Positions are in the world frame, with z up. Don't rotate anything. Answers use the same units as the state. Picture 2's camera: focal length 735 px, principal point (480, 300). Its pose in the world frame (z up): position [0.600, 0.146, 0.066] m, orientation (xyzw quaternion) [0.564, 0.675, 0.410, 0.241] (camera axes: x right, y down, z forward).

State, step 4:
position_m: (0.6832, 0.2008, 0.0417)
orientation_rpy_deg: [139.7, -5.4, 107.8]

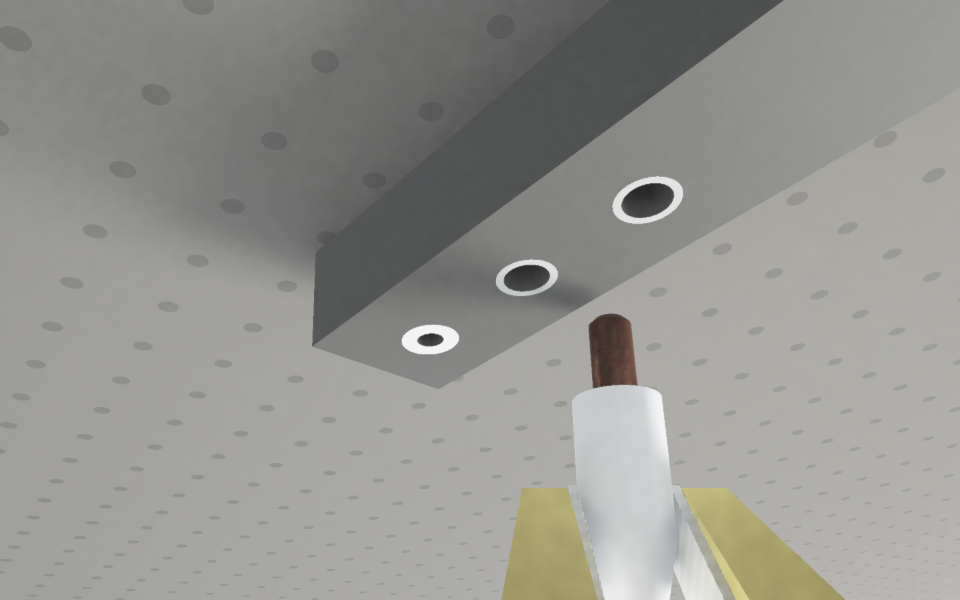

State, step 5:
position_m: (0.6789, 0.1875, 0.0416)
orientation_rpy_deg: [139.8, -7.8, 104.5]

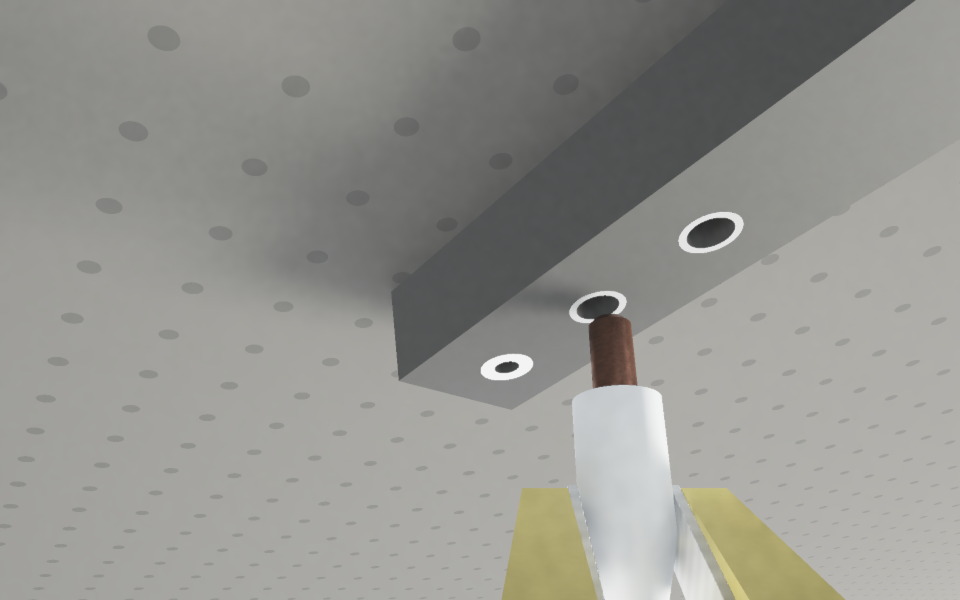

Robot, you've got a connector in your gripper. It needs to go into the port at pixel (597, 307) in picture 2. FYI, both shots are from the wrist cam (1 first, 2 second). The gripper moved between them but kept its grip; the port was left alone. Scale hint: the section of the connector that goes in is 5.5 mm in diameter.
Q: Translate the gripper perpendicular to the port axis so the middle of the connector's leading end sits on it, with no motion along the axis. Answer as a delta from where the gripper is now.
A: (0.0006, -0.0008, 0.0000)
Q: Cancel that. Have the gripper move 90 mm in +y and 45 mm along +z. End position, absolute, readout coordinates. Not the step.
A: (0.6789, 0.2775, 0.0866)
